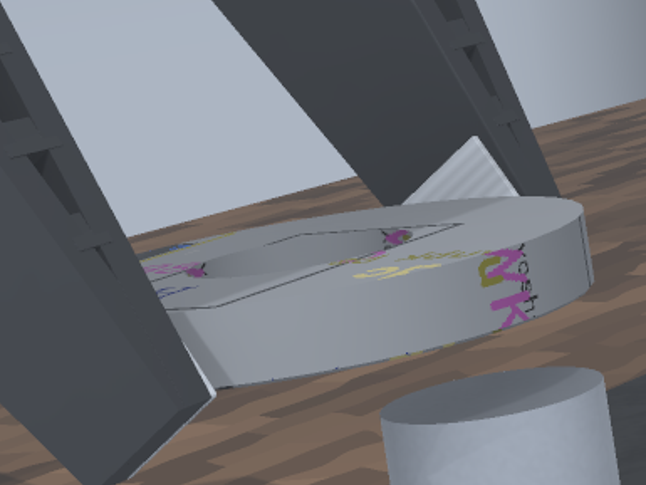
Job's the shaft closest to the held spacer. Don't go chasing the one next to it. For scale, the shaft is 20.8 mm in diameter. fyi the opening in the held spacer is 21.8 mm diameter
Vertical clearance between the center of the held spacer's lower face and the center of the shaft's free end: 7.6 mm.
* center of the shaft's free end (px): [491, 394]
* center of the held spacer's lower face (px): [310, 325]
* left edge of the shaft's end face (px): [379, 414]
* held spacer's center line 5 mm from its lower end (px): [302, 273]
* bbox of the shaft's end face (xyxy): [380, 366, 603, 424]
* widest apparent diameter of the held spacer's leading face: 582 px
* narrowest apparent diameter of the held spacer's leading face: 91 px
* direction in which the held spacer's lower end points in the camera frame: [0.15, 0.99, -0.01]
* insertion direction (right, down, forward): [0.15, 0.99, -0.01]
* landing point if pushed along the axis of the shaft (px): [323, 405]
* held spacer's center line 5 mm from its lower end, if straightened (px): [302, 273]
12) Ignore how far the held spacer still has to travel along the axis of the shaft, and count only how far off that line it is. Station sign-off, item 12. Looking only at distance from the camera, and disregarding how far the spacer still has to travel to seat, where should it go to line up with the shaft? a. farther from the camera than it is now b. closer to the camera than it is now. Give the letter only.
b
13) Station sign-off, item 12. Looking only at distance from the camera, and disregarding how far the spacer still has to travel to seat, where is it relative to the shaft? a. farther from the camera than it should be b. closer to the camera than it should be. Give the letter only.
a
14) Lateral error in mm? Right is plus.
-15.6 mm
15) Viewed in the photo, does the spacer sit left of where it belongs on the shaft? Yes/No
Yes
